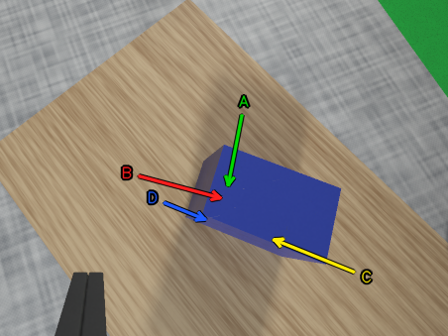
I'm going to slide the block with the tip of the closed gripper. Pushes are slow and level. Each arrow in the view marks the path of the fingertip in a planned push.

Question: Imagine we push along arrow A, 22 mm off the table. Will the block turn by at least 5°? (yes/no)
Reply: yes
